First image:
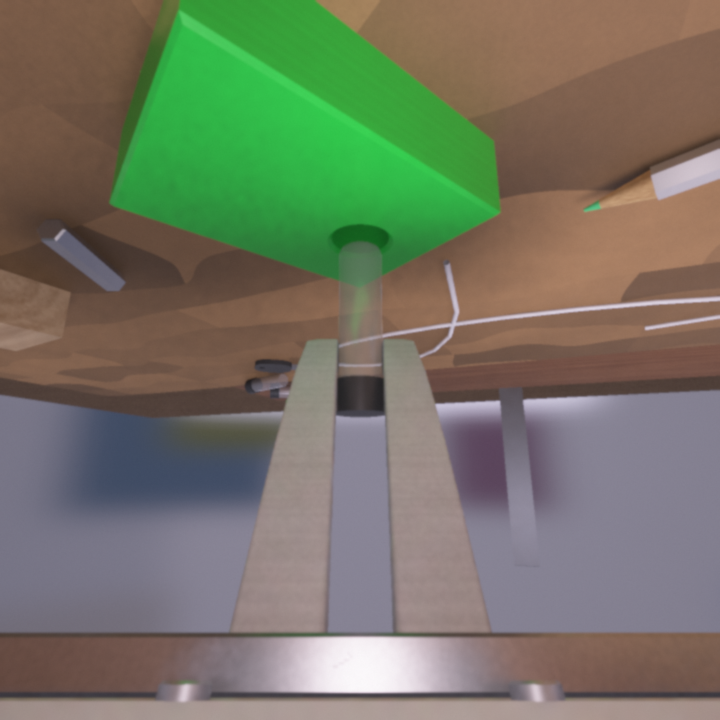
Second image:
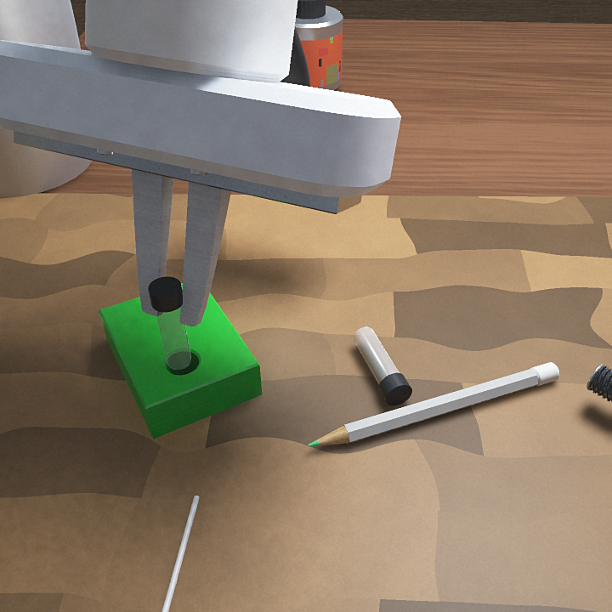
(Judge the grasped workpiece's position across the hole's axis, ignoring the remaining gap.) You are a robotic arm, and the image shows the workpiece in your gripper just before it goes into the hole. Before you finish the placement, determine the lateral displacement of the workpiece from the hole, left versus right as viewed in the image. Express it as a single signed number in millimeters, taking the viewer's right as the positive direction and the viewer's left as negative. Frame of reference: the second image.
-1 mm
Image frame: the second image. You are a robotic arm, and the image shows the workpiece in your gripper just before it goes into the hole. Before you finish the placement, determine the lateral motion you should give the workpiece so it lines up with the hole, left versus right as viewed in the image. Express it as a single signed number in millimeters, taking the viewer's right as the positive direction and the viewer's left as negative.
+1 mm
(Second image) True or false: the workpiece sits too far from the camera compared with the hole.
False
